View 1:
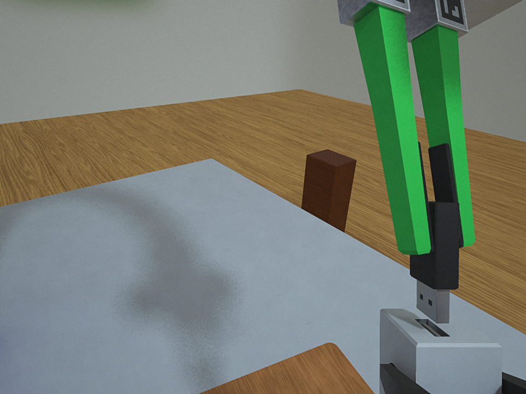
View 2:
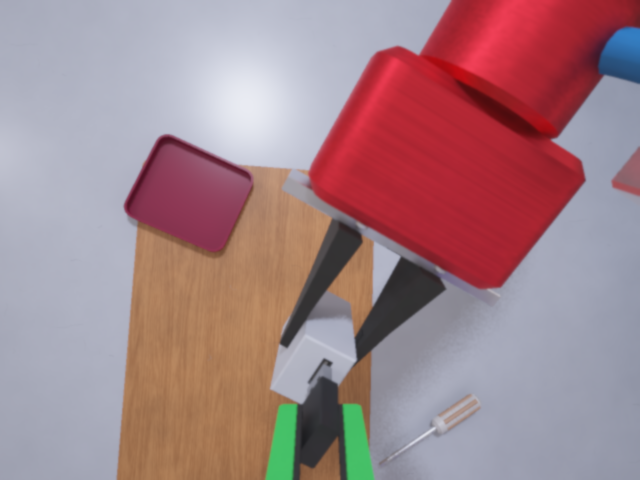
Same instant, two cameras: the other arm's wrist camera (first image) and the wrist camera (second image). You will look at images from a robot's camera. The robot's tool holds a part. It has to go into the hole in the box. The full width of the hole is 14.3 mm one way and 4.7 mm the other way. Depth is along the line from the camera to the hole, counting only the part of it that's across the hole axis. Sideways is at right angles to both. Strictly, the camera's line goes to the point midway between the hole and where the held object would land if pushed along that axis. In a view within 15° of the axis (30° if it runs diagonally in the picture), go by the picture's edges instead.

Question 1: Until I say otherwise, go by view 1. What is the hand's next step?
It's lined up and straight, so push it straight in.

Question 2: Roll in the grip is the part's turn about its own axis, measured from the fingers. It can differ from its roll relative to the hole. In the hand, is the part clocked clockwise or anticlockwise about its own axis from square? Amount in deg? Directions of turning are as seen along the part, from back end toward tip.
Clockwise, 30°
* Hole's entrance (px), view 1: [431, 327]
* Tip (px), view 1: [431, 315]
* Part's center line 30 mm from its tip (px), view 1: [433, 221]
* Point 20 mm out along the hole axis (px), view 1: [431, 264]
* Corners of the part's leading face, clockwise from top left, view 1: [416, 308], [428, 308], [449, 323], [436, 323]
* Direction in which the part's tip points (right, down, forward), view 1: [0.00, 1.00, 0.02]
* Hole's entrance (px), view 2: [320, 372]
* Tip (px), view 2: [319, 378]
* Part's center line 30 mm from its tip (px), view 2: [317, 433]
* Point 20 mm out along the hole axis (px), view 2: [318, 405]
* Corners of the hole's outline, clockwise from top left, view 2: [323, 357], [333, 362], [316, 387], [306, 383]
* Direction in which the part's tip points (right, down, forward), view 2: [0.02, -0.31, 0.95]
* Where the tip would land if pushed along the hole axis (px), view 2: [319, 372]
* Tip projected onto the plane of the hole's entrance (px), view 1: [431, 327]

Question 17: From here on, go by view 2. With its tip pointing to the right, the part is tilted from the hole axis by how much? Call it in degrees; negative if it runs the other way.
0
